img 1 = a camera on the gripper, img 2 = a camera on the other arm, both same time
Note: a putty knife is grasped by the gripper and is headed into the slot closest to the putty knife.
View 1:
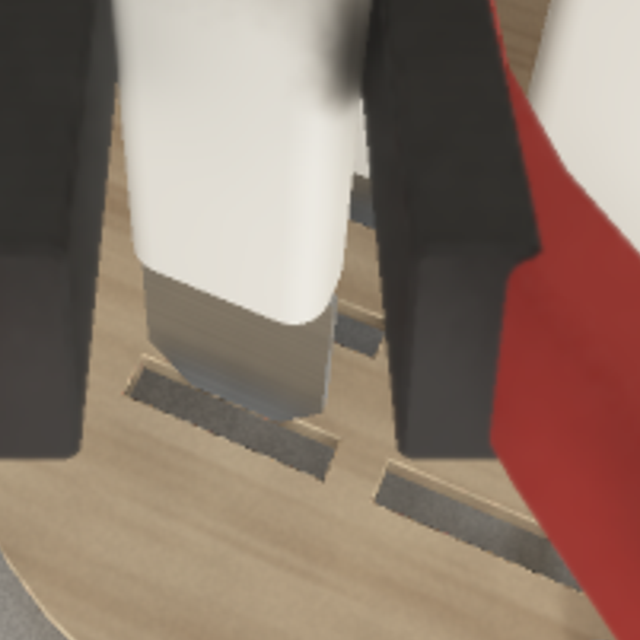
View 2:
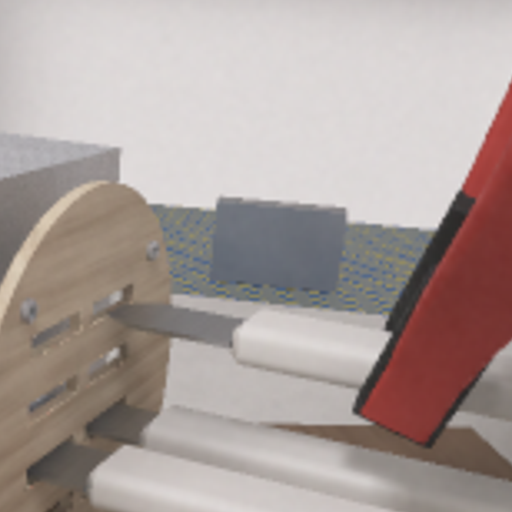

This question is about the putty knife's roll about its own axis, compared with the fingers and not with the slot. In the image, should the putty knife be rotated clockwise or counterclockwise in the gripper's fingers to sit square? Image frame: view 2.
counterclockwise

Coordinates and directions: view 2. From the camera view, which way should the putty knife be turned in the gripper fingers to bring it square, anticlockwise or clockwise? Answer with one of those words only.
anticlockwise

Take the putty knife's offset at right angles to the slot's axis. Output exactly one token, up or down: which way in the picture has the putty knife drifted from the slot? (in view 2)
down
